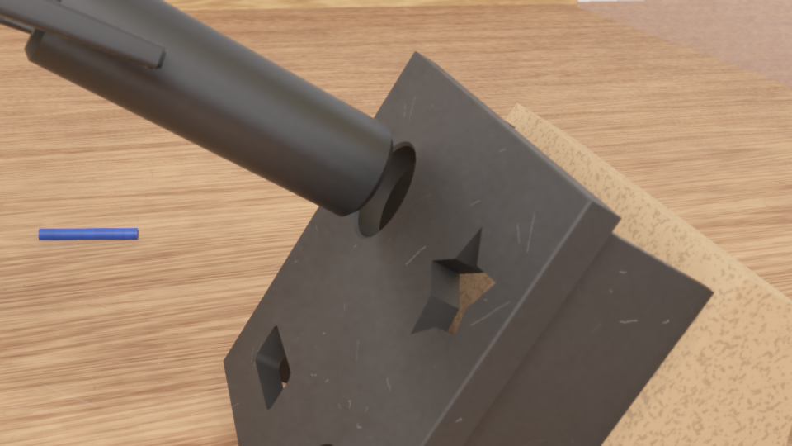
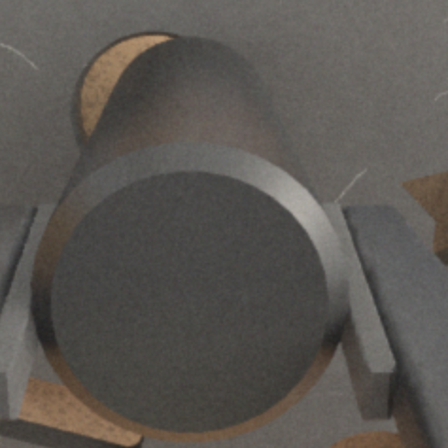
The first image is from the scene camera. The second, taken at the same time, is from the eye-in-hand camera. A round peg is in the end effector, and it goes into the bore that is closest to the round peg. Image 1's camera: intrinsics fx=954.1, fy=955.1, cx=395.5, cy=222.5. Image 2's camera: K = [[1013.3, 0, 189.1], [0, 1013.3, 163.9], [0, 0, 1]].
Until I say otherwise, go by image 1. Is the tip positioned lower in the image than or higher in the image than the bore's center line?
higher
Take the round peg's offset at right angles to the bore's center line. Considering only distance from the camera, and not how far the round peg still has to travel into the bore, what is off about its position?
It is too close to the camera
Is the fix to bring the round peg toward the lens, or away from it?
Away from the lens, 6 mm.
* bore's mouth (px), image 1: (383, 189)
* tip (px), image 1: (367, 173)
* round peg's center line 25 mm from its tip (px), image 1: (277, 125)
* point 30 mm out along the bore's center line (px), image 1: (279, 134)
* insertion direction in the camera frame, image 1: [0.81, 0.41, 0.42]
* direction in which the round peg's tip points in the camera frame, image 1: [0.81, 0.41, 0.42]
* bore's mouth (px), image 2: (154, 114)
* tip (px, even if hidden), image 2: (189, 116)
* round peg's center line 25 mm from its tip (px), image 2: (189, 151)
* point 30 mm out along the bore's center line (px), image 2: (146, 155)
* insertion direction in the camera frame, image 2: [0.00, -0.23, 0.97]
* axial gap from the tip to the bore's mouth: 0.8 cm
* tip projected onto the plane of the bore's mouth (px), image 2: (189, 107)
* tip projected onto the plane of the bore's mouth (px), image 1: (394, 187)
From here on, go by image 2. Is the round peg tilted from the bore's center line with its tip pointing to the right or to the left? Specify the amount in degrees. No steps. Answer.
0 degrees
